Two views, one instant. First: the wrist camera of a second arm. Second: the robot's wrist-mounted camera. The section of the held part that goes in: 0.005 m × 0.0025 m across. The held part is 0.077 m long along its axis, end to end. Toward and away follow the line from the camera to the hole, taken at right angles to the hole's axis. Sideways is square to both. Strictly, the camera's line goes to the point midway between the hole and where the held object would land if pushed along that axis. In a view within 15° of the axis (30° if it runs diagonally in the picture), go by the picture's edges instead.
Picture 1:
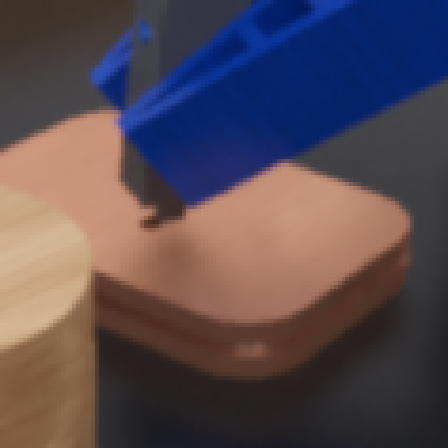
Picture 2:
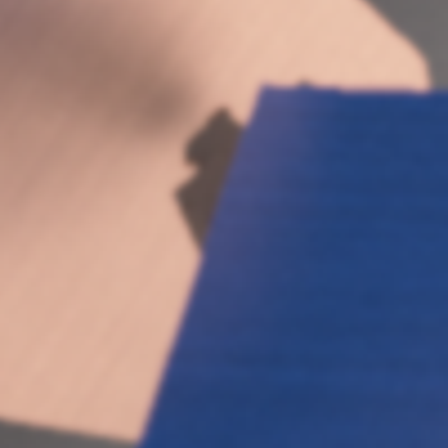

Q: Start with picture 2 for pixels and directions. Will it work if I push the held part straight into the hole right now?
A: Not yet. Swing the held part's rear end 6.4° away from the viewer, pivoting on its leading end. Roll it 24.5° anticlockwise, as seen from its rear end. Move the held part 2.7 mm away from the viewer. Then push it straight in.

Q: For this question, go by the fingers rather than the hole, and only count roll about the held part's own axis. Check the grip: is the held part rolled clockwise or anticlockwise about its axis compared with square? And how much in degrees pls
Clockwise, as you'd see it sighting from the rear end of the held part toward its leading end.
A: Unclear from this view: probably between 5.0° clockwise and 27.0° anticlockwise. I'd look again from closer, or from another side.
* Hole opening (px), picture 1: (155, 220)
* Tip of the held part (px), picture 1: (169, 217)
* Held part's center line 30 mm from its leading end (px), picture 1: (190, 29)
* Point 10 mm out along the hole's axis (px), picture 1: (155, 158)
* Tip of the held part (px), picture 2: (206, 136)
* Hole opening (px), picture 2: (207, 137)
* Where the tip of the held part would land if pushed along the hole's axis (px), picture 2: (193, 126)
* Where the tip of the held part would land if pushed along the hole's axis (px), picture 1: (169, 226)
